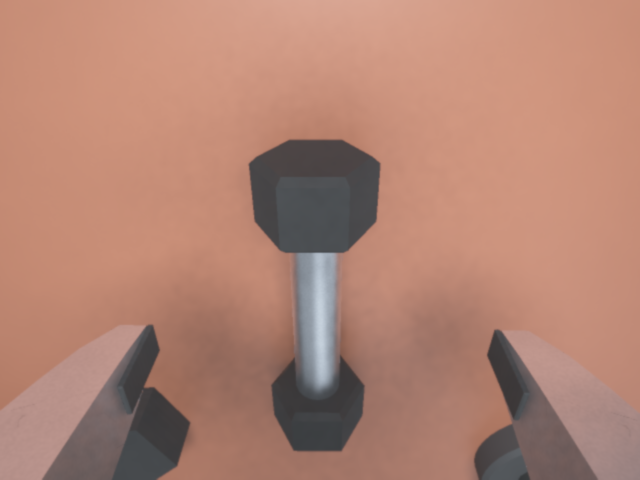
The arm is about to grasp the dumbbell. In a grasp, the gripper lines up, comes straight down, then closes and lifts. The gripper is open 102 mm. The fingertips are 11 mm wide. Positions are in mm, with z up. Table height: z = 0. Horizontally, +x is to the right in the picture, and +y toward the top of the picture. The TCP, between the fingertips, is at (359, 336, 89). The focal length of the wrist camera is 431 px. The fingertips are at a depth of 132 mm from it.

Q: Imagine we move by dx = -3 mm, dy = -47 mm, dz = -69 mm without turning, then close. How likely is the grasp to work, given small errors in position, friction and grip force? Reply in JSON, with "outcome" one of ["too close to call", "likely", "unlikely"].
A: {"outcome": "likely"}

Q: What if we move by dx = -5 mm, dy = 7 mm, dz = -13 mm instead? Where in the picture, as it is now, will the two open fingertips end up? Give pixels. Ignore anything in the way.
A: (150, 291) and (466, 295)

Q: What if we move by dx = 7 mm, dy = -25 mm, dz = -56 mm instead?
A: (226, 287) and (454, 290)
